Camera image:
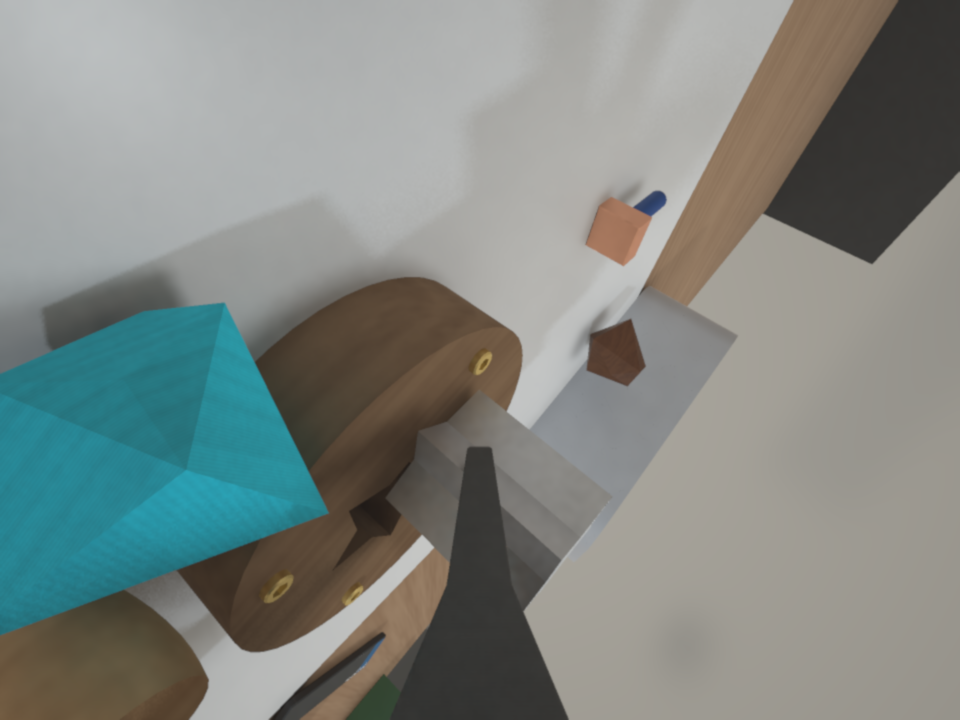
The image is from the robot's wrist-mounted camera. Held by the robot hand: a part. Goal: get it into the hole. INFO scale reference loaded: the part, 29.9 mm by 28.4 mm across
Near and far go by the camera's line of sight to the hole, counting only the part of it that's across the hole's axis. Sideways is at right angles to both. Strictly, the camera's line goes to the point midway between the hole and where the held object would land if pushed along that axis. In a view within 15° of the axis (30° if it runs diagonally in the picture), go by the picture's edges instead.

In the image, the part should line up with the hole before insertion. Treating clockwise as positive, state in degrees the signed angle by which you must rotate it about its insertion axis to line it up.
-10°
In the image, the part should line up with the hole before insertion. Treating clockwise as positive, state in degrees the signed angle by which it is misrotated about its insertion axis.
+10°
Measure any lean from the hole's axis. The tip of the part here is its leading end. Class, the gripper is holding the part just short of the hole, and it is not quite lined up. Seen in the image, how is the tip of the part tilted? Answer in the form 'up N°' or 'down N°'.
up 2°
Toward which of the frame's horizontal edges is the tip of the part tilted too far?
Toward the top edge
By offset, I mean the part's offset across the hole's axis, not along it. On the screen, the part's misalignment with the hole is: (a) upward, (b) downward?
(a) upward
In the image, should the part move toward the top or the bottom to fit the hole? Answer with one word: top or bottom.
bottom
